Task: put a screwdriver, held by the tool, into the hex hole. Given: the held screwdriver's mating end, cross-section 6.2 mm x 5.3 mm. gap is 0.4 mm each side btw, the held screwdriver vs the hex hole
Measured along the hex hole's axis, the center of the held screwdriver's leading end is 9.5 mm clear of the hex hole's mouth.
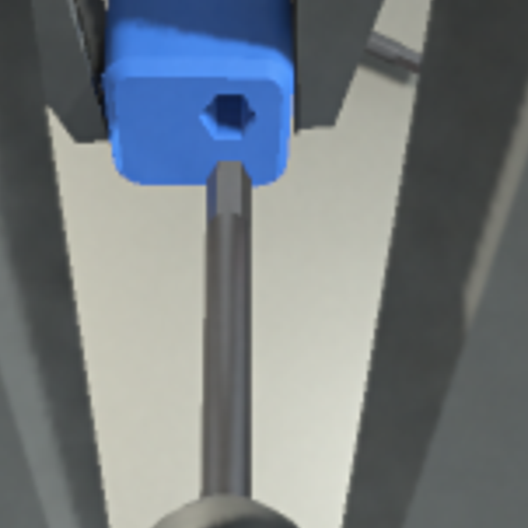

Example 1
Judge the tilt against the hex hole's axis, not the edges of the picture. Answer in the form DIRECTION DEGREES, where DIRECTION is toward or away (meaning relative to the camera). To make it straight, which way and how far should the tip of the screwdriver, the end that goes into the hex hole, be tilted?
toward 8
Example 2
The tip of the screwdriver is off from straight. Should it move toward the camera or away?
toward
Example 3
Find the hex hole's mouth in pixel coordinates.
(228, 117)
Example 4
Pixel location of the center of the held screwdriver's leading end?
(229, 177)
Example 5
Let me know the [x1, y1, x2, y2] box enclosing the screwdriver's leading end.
[207, 159, 250, 196]
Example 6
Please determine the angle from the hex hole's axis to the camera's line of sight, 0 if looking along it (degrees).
44
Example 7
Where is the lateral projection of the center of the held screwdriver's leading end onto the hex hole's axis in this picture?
(227, 177)
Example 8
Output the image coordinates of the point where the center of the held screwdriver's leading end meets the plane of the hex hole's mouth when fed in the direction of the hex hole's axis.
(229, 118)
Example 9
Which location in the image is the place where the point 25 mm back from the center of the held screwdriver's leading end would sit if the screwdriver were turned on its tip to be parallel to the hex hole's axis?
(227, 342)
